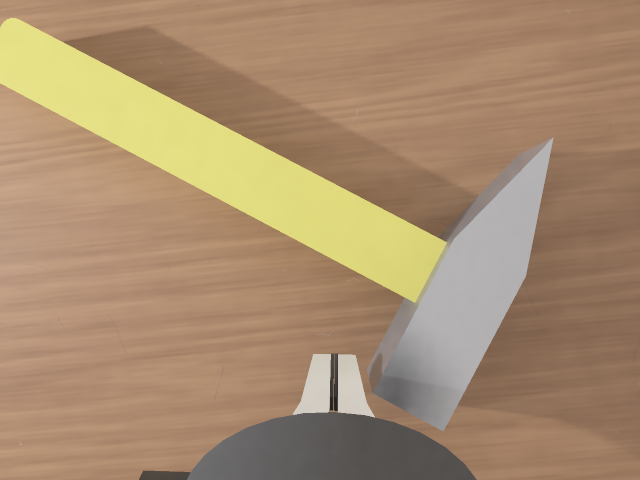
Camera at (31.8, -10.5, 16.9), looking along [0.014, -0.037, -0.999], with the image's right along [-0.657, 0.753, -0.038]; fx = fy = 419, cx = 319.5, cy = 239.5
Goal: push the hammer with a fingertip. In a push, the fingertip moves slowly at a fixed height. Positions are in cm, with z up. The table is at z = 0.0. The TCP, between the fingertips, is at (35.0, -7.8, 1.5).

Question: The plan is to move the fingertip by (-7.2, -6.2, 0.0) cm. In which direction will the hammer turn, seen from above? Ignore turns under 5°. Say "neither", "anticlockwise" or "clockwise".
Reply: clockwise

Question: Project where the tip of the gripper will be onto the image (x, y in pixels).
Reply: (335, 102)

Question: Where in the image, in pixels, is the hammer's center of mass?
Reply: (428, 282)

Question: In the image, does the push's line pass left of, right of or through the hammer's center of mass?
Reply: Left of it
